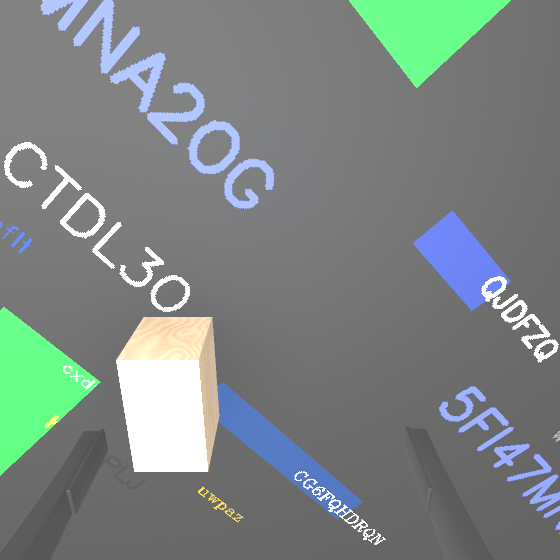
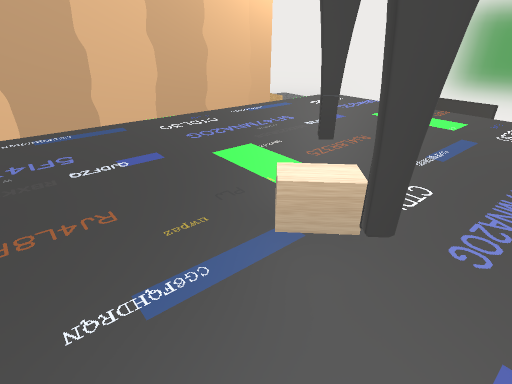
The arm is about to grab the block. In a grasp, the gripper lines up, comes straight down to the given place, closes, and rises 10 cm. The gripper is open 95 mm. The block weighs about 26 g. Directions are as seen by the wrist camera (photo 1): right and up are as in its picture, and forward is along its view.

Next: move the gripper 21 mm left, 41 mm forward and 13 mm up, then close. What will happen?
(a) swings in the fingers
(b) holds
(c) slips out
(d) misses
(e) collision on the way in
b

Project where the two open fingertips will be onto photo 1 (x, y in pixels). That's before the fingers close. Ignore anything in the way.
(93, 373) and (325, 371)

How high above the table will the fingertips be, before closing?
5 mm

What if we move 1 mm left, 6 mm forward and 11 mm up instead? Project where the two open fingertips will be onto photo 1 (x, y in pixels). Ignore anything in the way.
(111, 398) and (396, 396)

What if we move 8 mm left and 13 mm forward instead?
(99, 425) and (371, 423)

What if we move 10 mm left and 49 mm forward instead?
(126, 399) and (349, 397)

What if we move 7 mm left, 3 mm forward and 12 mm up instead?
(88, 400) and (380, 398)
